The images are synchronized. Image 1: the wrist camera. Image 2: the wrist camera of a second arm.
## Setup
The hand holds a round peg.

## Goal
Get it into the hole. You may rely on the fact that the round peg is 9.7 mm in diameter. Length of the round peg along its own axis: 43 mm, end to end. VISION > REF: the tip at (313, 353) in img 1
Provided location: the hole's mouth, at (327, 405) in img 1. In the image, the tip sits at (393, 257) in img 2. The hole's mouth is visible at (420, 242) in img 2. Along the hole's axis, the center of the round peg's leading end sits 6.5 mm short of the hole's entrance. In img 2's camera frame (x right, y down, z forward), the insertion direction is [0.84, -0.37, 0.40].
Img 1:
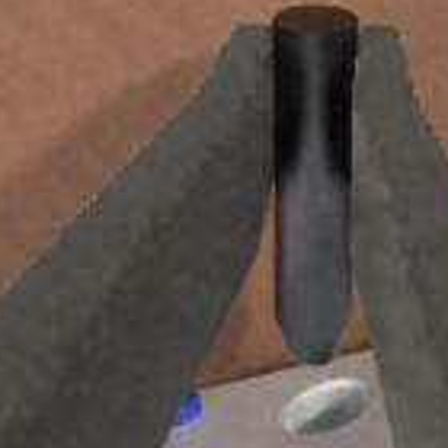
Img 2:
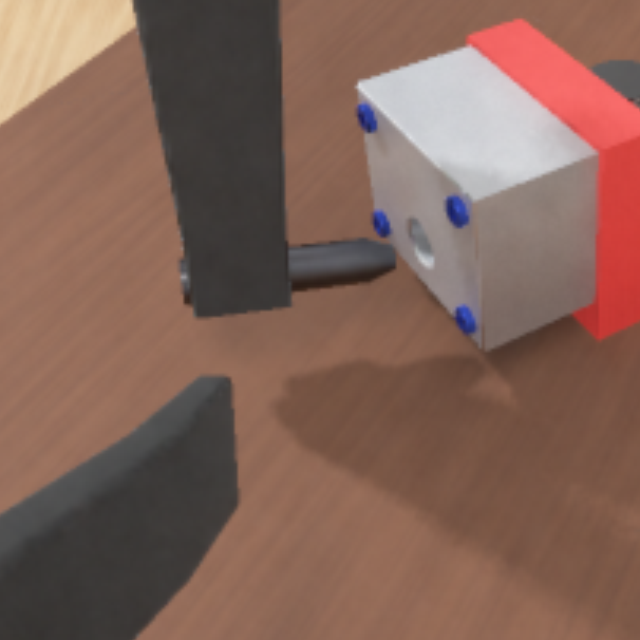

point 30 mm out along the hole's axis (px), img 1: (260, 179)
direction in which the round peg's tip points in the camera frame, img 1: [-0.02, 0.96, 0.27]
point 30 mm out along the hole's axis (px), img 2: (290, 293)
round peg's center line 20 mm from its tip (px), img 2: (298, 268)
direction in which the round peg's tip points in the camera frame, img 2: [0.95, -0.13, 0.28]
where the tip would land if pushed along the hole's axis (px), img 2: (420, 246)
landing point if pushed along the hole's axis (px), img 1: (327, 401)

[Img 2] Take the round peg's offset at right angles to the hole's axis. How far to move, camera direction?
0.7 mm toward the camera.

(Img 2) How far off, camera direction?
0.7 mm too far from the camera.

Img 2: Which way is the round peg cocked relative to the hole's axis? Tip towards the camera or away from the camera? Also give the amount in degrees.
8.4° towards

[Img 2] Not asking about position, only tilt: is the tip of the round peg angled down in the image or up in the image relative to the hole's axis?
down

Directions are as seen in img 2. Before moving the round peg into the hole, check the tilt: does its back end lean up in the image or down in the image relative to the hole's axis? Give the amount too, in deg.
14.9° up

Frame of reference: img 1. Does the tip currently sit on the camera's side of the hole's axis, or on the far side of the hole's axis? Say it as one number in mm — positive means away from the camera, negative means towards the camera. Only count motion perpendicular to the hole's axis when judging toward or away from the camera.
1.1
